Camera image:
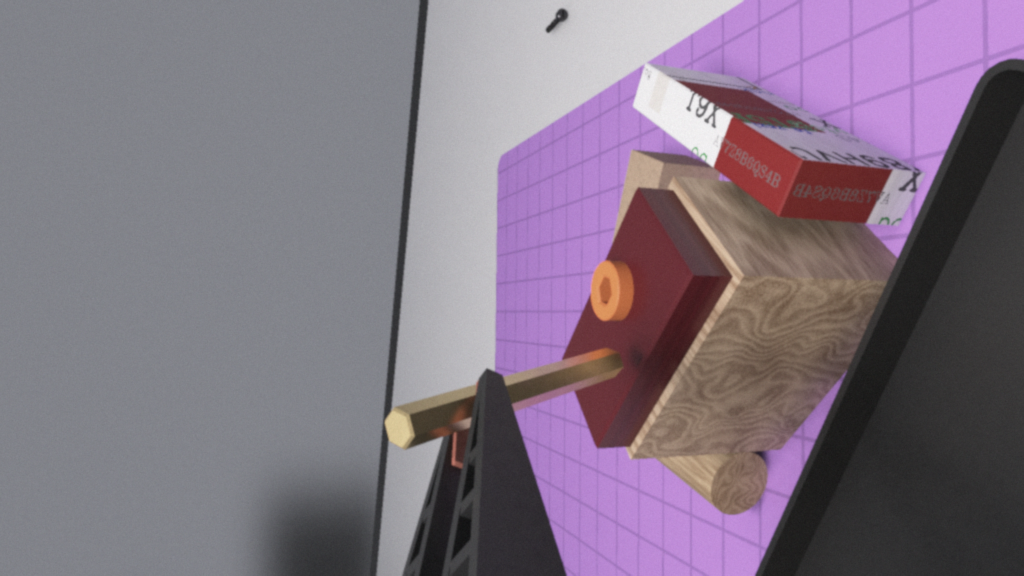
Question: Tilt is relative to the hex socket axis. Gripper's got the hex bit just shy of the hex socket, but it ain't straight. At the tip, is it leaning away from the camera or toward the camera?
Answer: Away

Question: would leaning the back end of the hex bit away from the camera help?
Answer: yes

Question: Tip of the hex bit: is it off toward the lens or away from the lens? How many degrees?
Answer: Away from the lens, 31.4°

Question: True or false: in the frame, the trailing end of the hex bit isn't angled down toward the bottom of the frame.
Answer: False

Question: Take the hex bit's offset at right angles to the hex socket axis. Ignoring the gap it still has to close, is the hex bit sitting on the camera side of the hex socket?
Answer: Yes

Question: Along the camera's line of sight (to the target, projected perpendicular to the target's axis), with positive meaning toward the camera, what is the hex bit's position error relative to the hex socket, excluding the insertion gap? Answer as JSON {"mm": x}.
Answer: {"mm": 15}

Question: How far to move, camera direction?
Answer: 15 mm away from the camera.

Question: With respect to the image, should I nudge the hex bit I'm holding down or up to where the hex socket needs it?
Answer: up

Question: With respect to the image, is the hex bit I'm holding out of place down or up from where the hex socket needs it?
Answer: down

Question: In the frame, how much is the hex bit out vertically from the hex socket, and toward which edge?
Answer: 21 mm, toward the bottom edge
